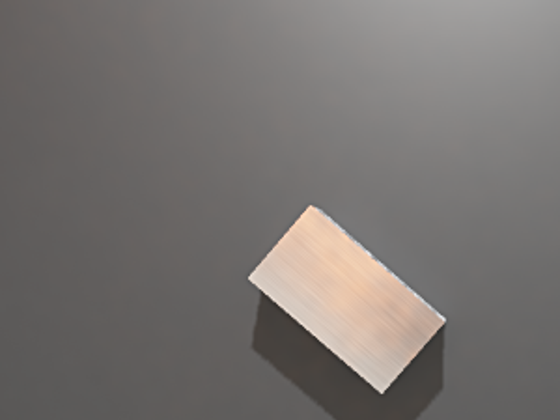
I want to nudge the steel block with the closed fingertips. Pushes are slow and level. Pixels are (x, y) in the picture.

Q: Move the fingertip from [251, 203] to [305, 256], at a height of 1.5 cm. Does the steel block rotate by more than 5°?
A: No
